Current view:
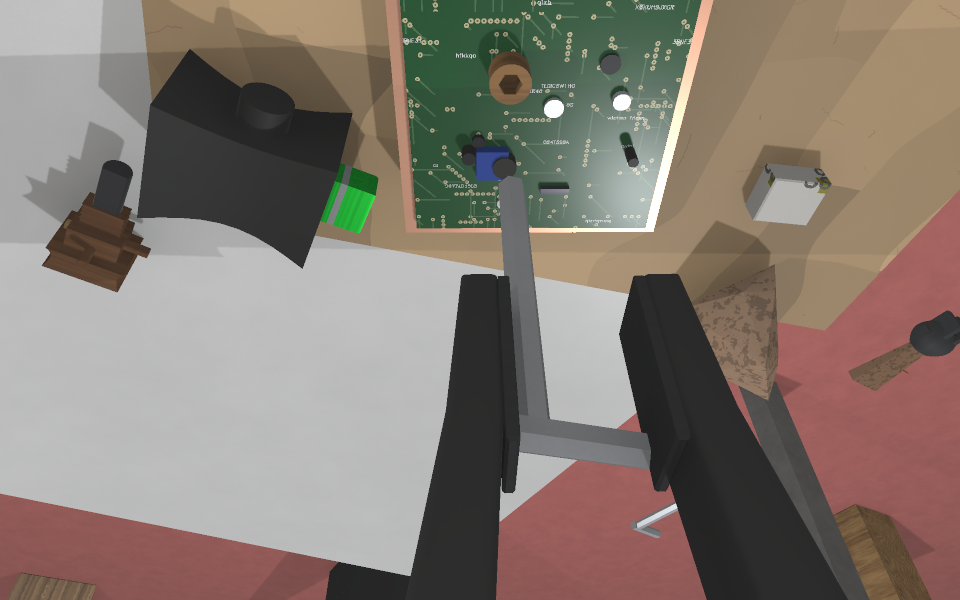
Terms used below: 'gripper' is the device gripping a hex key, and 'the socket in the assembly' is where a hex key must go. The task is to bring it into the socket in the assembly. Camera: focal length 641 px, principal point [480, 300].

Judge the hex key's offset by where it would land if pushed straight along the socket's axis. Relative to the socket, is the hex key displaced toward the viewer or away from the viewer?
Toward the viewer

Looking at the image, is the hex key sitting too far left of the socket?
Yes

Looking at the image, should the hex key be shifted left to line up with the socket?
No

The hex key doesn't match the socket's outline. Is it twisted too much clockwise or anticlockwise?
clockwise

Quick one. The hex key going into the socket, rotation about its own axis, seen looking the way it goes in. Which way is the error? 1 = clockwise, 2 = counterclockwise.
1
